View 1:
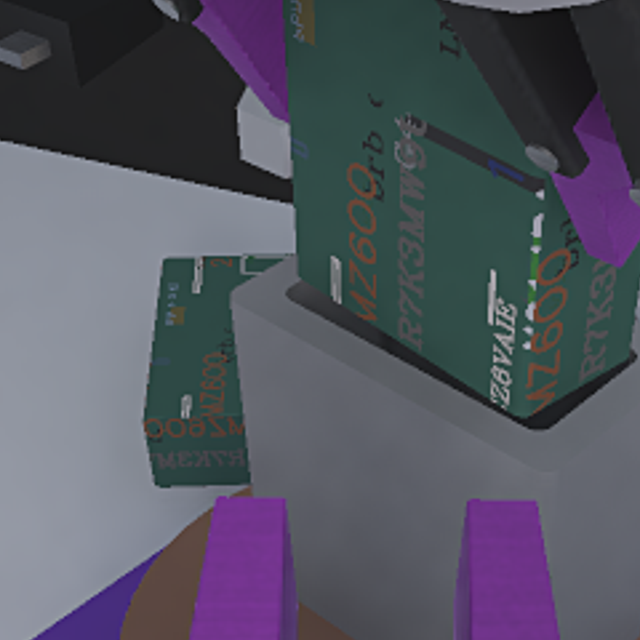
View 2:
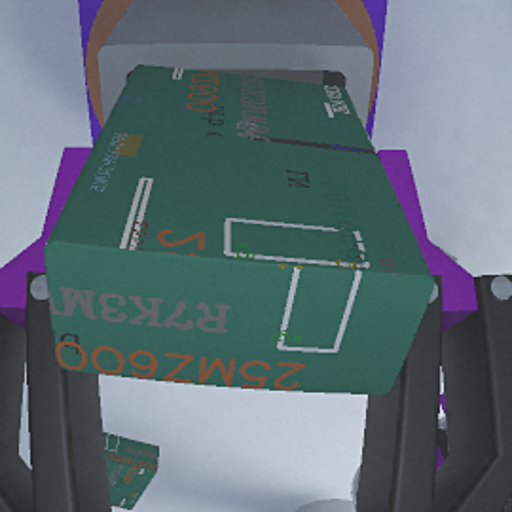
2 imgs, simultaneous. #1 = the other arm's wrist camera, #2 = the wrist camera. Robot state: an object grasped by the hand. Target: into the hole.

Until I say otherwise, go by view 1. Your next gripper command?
Turn the object 6° counterclockwise, as seen from its rear end. Then push it straight in.
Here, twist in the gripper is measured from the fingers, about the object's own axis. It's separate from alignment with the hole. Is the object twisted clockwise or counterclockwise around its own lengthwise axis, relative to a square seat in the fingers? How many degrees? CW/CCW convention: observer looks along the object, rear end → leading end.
clockwise, 6°
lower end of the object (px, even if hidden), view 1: x=457, y=314
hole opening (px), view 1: x=456, y=323
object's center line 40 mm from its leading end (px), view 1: x=467, y=78
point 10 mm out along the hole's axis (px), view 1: x=458, y=271
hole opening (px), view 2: x=235, y=118
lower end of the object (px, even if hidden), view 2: x=236, y=120
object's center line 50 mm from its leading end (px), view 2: x=235, y=226
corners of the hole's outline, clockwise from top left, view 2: x=124, y=70, x=347, y=71, x=337, y=164, x=132, y=163
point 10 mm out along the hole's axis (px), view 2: x=236, y=134
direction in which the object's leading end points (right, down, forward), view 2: [-0.01, -0.51, 0.86]
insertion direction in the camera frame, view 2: [-0.03, -0.53, 0.84]
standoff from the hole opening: 1.7 mm
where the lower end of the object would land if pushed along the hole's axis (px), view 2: x=236, y=118
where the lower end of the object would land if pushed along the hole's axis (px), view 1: x=457, y=323
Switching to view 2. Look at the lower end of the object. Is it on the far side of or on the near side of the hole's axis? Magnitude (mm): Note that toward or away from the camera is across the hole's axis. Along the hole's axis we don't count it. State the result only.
0.0 mm
